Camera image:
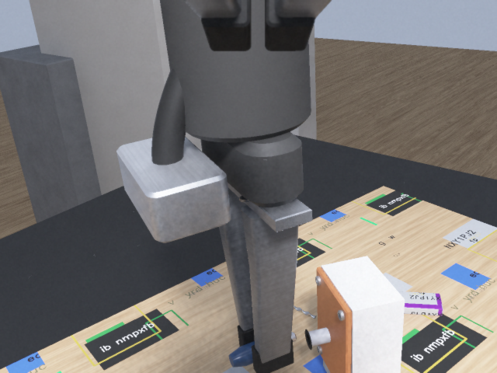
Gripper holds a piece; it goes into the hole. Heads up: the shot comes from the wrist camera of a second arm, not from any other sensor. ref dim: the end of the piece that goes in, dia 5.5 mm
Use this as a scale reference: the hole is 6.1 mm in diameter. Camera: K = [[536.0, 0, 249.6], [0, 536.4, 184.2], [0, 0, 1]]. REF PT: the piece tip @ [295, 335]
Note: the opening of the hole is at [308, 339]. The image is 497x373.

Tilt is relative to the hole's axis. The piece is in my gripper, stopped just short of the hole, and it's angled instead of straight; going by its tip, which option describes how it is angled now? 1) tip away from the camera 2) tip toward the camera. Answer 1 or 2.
1
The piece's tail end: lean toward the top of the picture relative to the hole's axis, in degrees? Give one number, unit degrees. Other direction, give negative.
-7
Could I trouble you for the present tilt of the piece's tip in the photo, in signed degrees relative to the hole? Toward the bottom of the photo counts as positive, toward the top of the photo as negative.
-7°
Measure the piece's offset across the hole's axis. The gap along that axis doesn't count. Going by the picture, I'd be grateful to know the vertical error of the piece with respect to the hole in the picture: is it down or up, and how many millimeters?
Up, 3.6 mm
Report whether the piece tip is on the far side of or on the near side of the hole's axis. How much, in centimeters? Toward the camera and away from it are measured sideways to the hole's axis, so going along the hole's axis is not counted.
Unclear from this view: probably between 0.20 cm to the near side and 0.80 cm to the far side. I'd look again from closer, or from another side.
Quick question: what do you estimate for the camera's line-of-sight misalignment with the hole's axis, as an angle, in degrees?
76°
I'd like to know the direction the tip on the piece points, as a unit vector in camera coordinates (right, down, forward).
[0.90, -0.25, 0.35]
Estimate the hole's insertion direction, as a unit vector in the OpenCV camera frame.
[0.97, -0.17, 0.20]
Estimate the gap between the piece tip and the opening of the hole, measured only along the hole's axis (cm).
0.73 cm
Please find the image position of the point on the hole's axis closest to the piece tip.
[296, 342]
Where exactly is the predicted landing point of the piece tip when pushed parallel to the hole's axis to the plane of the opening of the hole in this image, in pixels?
[306, 333]
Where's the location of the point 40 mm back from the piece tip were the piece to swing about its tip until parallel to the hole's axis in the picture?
[227, 351]
